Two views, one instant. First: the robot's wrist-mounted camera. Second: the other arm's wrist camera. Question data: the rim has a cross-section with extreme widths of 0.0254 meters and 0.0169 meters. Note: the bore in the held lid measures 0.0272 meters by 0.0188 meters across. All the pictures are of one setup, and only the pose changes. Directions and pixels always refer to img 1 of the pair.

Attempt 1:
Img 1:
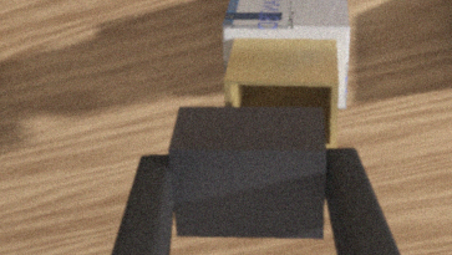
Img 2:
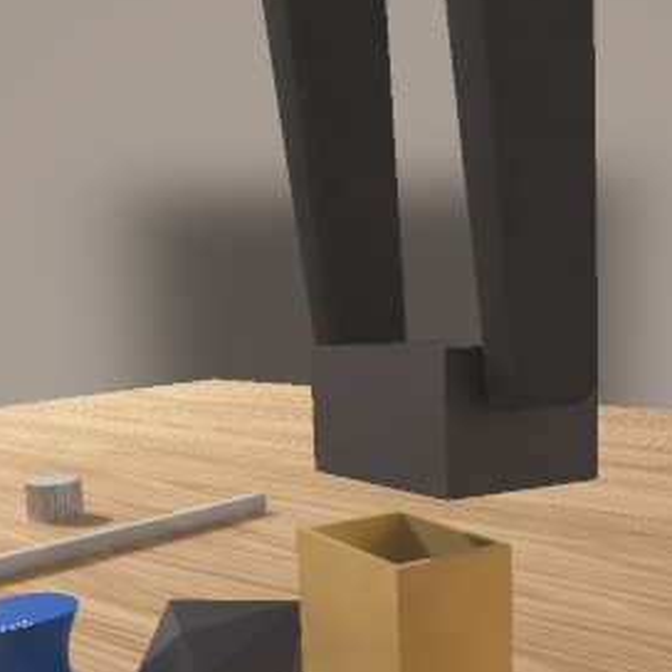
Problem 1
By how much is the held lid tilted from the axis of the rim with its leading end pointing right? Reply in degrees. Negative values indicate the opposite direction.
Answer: -2.4
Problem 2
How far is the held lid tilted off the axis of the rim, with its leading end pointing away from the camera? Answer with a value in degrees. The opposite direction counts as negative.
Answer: -1.4
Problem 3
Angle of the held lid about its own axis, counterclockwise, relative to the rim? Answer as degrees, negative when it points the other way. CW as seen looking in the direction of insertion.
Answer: 0.0
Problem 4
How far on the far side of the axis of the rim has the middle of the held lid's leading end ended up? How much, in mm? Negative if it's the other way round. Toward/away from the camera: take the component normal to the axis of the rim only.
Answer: +4.6
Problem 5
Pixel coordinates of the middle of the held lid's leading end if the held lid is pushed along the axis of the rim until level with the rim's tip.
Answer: [254, 128]

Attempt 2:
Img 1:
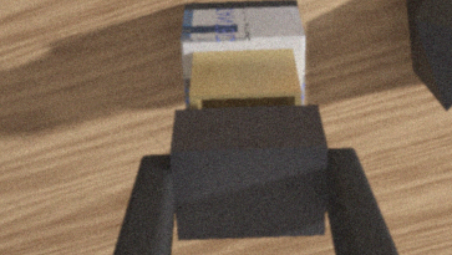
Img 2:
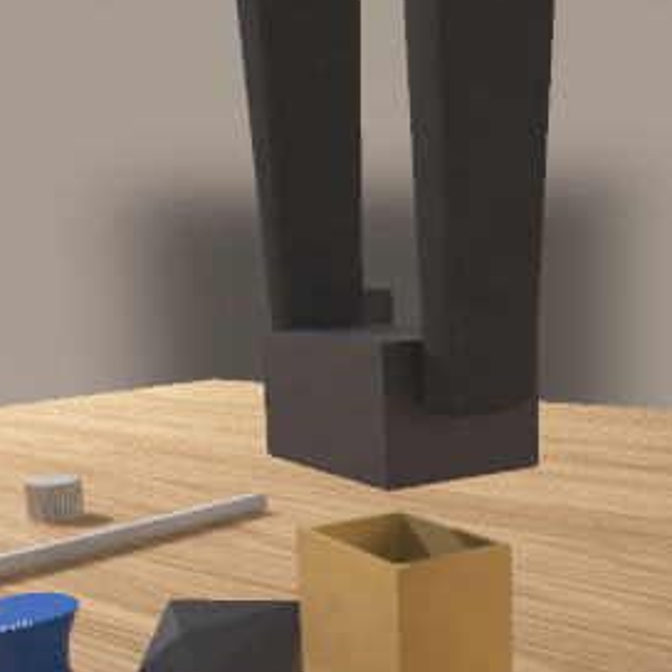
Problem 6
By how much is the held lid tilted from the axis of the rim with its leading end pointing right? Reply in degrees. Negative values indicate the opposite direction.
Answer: 0.0
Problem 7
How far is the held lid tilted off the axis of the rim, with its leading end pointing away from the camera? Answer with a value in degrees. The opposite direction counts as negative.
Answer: 0.0
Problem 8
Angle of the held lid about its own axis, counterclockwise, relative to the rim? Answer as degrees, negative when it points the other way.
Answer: 0.0
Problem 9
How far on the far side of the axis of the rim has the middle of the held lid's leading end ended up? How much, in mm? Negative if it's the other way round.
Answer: 0.0
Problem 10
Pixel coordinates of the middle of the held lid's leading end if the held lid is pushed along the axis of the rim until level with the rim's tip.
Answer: [246, 126]

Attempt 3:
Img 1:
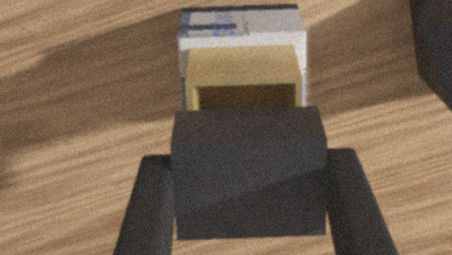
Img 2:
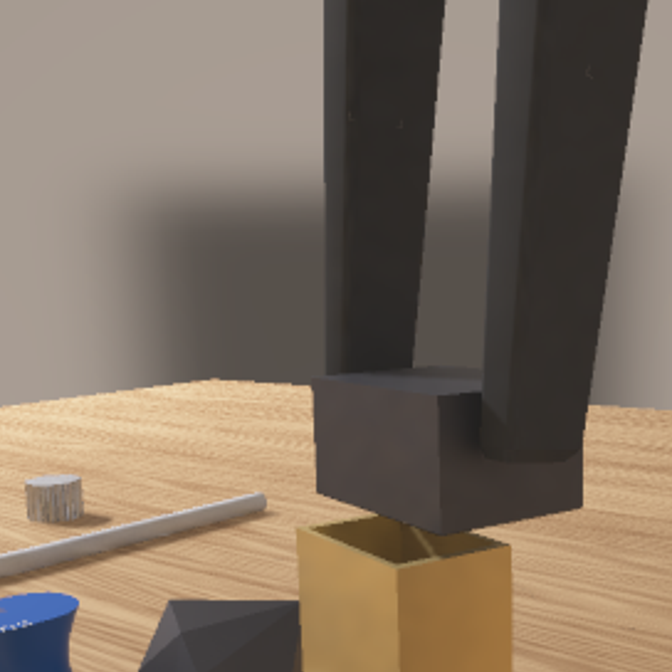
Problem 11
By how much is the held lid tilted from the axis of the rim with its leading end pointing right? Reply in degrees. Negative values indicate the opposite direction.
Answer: 0.0
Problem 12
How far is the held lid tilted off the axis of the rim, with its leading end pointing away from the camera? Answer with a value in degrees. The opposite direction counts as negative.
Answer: 0.0
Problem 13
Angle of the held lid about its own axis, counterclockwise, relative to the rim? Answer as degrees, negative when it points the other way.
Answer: 0.0
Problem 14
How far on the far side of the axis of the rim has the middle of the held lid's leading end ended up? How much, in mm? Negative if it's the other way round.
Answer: +7.3
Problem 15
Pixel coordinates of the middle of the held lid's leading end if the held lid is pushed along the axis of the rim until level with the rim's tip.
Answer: [247, 146]

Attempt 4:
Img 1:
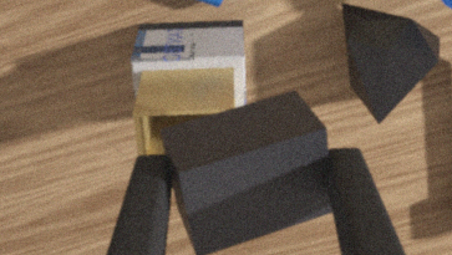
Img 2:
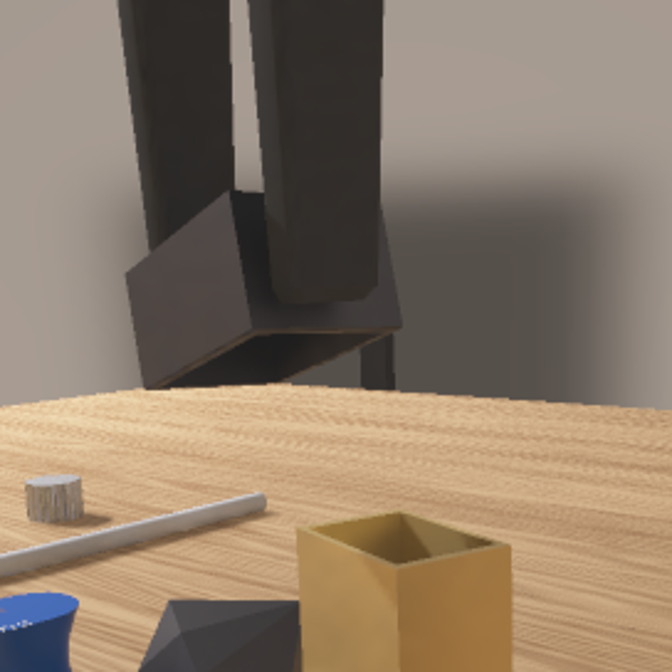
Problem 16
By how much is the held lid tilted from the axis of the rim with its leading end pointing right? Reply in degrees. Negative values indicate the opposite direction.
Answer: -17.2
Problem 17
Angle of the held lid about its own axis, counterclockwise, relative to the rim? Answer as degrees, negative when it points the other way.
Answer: +6.3
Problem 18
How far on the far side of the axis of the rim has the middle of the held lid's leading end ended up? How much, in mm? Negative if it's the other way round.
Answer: -12.2
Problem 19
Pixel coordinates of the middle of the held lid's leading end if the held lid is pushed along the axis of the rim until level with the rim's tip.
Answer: [234, 99]
